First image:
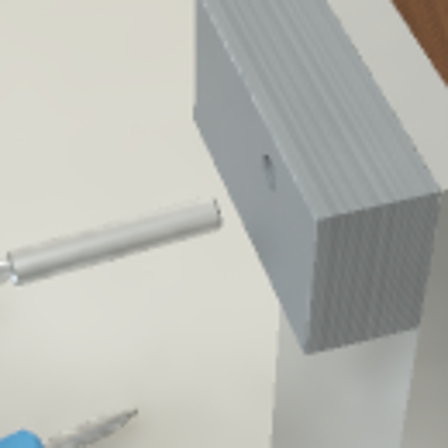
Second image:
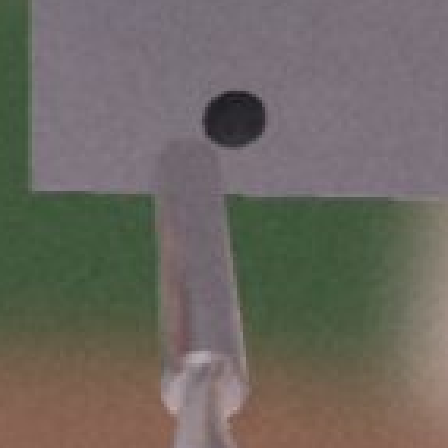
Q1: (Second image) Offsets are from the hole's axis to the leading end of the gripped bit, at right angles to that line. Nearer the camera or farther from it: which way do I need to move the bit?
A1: Farther from it.
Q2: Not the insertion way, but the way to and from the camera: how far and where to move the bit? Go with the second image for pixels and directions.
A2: 1.7 mm farther from the camera
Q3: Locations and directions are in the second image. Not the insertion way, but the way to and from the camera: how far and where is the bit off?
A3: 1.7 mm too close to the camera
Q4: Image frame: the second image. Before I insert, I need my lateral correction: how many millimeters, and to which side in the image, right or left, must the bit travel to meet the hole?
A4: 4.7 mm, right
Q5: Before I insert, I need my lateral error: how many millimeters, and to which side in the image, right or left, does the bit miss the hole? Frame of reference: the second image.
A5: 4.7 mm, left
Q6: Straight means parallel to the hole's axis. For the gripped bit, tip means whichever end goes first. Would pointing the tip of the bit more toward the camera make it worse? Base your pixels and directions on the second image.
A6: No
